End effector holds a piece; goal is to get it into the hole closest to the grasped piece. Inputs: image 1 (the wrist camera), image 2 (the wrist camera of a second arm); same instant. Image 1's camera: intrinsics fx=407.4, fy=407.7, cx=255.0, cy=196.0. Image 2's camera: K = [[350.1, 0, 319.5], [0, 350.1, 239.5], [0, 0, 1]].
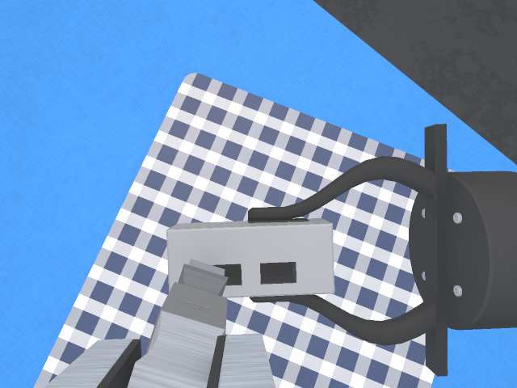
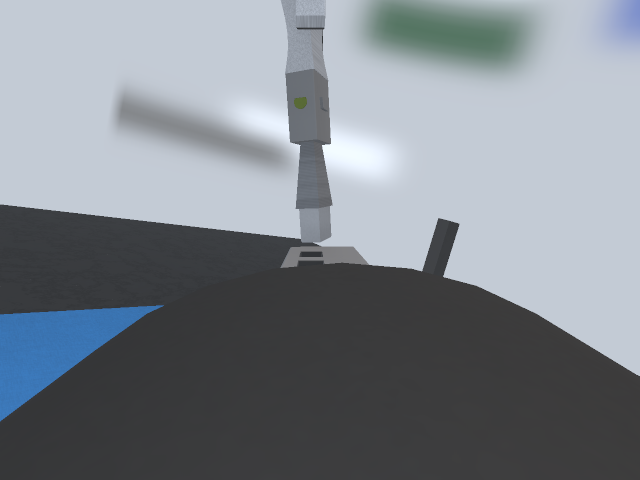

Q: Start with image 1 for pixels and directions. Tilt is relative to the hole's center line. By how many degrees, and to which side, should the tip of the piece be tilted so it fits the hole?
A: 2° to the right

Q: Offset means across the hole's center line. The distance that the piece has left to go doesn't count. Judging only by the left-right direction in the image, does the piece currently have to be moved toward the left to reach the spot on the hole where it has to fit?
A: No

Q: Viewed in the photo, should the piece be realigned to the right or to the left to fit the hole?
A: Right

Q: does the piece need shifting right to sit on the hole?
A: yes

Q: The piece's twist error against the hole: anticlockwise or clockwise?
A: The twist error is clockwise.

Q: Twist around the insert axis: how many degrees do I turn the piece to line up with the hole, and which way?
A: 20°, counterclockwise

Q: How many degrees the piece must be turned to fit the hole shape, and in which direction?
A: 20° counterclockwise

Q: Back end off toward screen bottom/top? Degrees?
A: Toward screen bottom, 3°

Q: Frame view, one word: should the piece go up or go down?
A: down

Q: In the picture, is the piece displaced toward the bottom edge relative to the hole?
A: No

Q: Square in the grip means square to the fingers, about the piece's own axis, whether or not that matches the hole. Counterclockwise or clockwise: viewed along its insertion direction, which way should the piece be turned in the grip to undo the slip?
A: It should be turned counterclockwise in the grip.

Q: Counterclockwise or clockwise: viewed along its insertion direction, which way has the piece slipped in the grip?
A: It has slipped clockwise in the grip.

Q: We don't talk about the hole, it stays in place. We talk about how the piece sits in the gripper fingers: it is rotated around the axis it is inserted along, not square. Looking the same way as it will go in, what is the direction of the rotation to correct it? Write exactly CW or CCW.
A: CCW
